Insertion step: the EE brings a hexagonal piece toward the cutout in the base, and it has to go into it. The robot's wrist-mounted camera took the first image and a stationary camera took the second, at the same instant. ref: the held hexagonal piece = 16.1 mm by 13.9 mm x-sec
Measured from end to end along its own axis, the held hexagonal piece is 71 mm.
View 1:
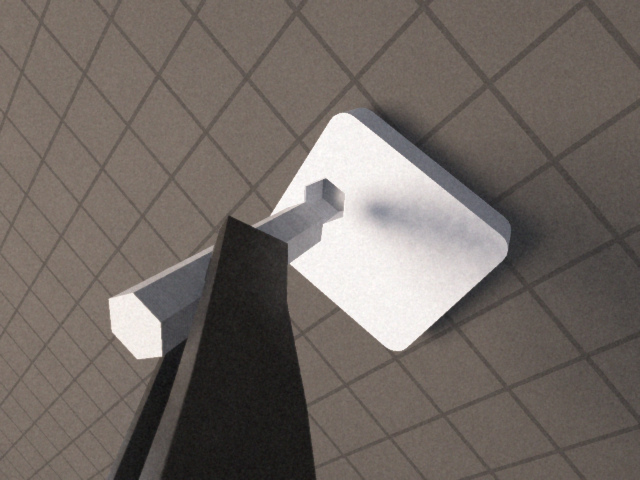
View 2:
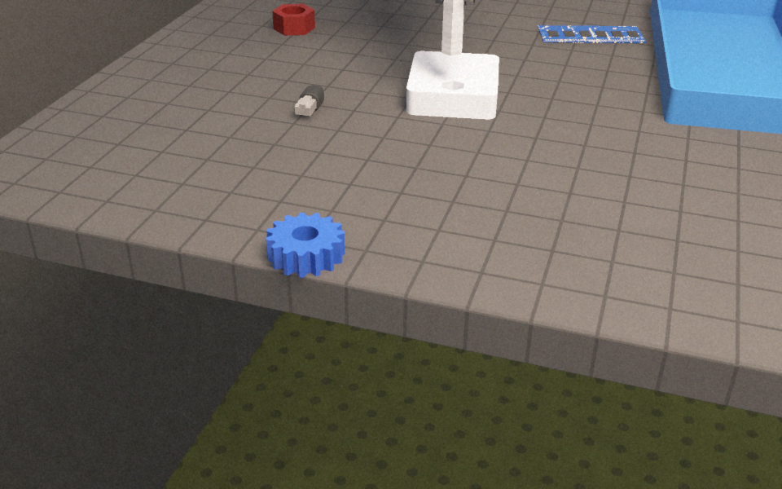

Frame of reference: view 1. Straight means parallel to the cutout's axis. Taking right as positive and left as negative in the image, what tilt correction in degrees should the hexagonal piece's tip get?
-2.1°

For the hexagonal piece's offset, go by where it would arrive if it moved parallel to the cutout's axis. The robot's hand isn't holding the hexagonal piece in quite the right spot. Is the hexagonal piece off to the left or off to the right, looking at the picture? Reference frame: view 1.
It's off to the right.

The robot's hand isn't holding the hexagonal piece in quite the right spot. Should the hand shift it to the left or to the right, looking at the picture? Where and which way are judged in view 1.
It should shift it to the left.

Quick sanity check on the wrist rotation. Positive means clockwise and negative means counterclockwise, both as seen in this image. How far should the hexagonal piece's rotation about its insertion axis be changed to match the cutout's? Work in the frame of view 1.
-2.7°

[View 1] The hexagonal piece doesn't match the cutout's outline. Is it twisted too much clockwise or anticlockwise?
clockwise
